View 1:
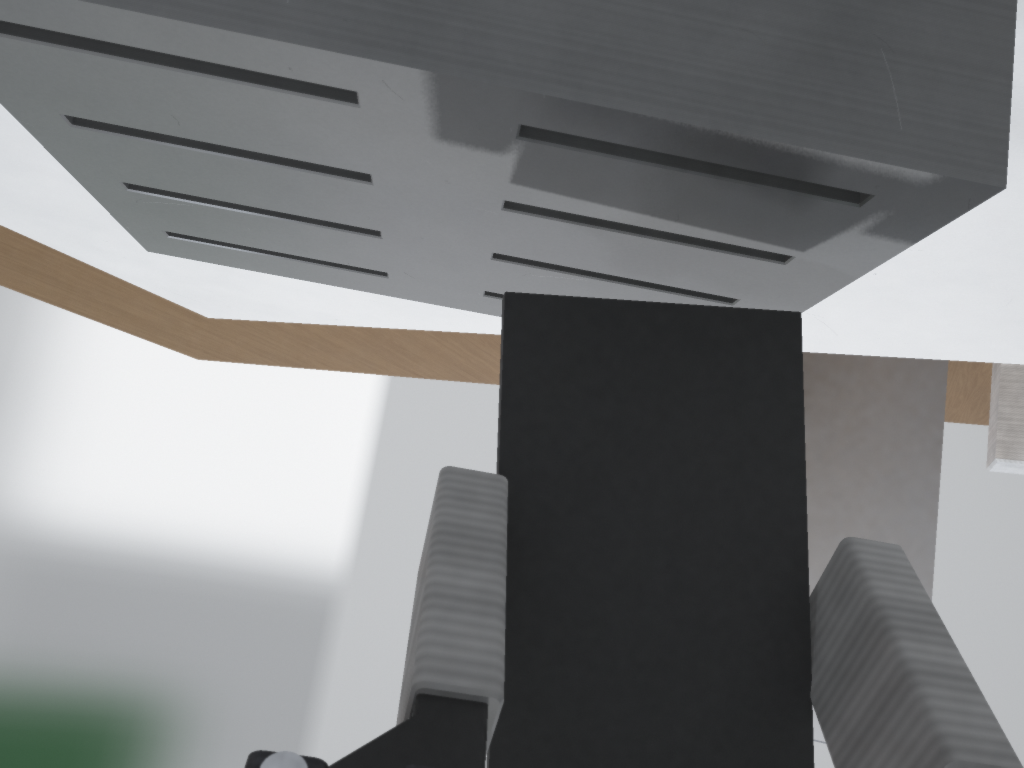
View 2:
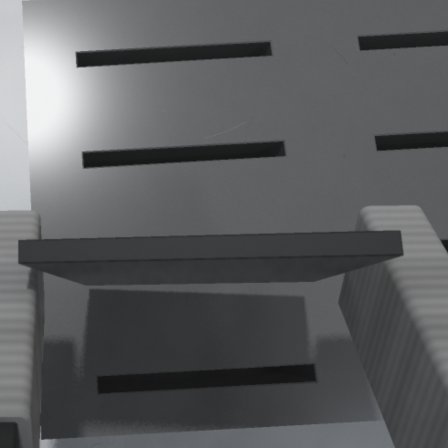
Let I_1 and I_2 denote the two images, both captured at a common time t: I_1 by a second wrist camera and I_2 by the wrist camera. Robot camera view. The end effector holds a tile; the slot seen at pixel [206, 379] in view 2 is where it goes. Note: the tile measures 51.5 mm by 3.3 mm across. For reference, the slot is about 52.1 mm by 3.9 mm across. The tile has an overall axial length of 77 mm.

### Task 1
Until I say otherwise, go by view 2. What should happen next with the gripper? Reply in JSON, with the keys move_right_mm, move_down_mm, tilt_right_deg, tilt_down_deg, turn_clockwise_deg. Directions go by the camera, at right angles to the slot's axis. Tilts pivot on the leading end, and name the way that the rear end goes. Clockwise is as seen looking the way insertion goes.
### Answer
{"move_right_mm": 3.2, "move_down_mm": 23.3, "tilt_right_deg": 8, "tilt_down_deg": 0, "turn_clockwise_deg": -3}
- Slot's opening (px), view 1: (694, 167)
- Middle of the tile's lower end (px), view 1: (653, 304)
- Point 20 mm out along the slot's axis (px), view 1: (677, 297)
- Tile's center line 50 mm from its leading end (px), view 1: (653, 606)
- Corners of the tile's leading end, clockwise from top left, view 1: (504, 291), (801, 311), (792, 316), (502, 296)
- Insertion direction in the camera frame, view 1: [0.16, -0.97, 0.19]
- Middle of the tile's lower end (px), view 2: (197, 276)
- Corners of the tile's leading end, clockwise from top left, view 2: (85, 271), (312, 266), (313, 281), (86, 285)
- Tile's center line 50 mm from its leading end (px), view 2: (200, 261)
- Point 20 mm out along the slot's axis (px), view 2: (221, 386)
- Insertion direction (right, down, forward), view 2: [0.02, 0.27, 0.96]
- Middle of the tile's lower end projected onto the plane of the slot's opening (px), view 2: (188, 279)
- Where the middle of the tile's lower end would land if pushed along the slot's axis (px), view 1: (664, 227)
